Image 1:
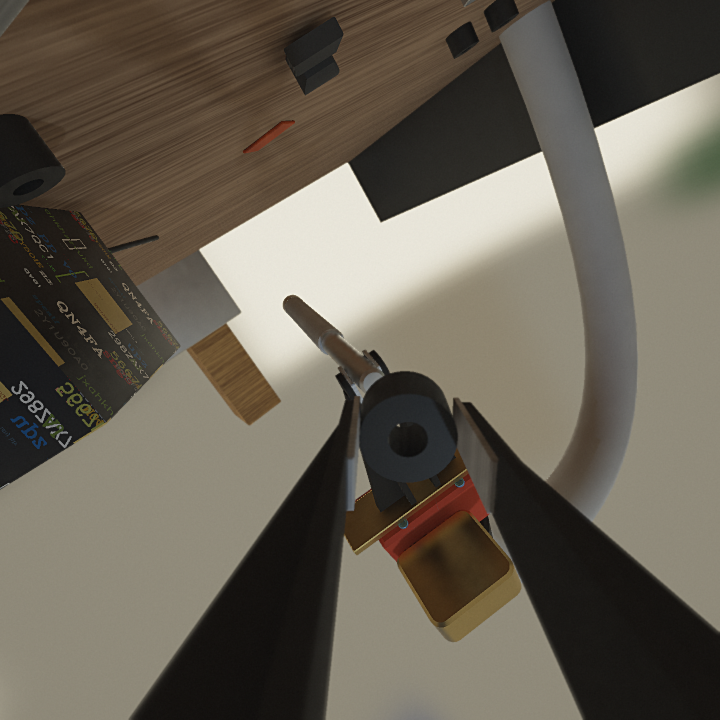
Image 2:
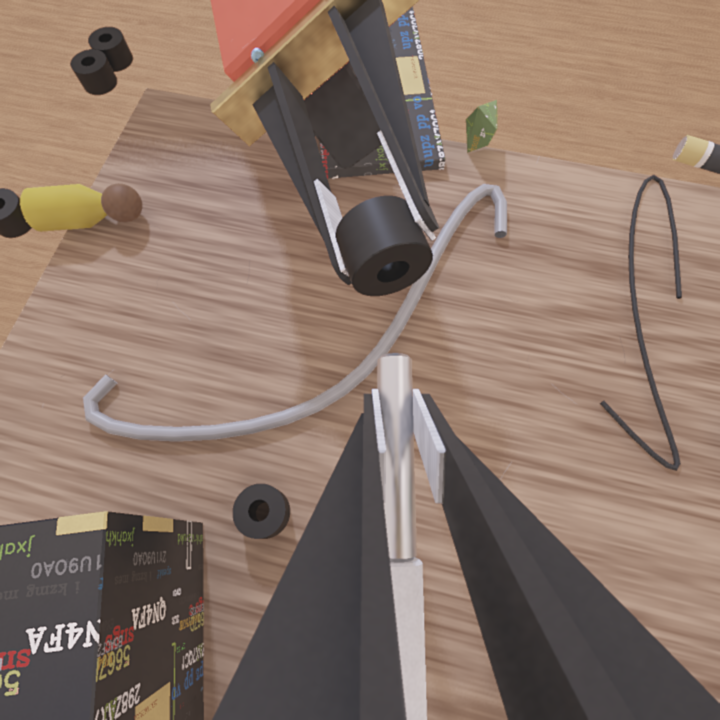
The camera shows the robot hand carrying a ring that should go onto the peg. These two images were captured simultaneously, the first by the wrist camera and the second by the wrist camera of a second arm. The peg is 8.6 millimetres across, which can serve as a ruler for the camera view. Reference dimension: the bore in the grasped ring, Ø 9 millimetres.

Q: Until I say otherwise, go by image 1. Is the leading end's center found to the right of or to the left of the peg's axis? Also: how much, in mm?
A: 0 mm
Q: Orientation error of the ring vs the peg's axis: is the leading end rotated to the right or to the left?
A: Right
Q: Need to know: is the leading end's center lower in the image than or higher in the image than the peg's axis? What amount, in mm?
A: 0 mm
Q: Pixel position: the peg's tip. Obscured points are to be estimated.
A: (373, 382)
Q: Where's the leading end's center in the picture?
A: (404, 411)
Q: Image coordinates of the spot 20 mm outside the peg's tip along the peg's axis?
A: (399, 407)
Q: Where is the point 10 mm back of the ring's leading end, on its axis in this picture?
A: (406, 428)
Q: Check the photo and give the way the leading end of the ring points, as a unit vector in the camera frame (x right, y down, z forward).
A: [0.03, -0.31, 0.95]
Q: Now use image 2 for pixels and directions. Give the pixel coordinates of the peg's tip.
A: (394, 356)
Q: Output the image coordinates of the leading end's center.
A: (393, 271)
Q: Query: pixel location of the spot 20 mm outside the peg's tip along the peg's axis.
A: (393, 281)
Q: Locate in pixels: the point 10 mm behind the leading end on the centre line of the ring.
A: (380, 242)
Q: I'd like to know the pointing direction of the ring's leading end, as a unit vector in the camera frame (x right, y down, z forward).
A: [0.31, 0.87, -0.38]
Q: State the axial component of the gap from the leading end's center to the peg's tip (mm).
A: 23
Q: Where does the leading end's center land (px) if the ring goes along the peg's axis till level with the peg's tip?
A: (394, 356)
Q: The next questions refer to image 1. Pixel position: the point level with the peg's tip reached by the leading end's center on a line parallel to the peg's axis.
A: (373, 381)
